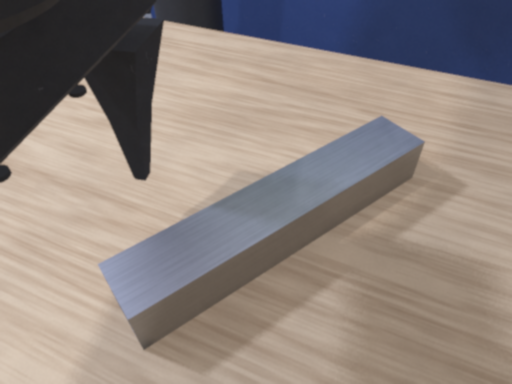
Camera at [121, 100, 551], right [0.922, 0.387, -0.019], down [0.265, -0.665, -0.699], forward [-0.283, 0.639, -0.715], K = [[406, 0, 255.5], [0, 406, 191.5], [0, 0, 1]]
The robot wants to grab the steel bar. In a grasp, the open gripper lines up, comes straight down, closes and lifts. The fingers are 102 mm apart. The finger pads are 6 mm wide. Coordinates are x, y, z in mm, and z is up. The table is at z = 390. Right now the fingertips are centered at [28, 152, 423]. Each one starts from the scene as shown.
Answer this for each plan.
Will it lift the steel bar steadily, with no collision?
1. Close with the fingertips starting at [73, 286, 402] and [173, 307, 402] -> No
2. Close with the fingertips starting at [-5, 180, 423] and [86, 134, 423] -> No
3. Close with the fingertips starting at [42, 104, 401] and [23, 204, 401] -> No
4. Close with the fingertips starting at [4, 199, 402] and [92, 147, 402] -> No
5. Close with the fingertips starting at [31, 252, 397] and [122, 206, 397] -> Yes
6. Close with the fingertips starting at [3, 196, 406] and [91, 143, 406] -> No
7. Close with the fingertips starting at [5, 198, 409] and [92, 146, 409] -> No
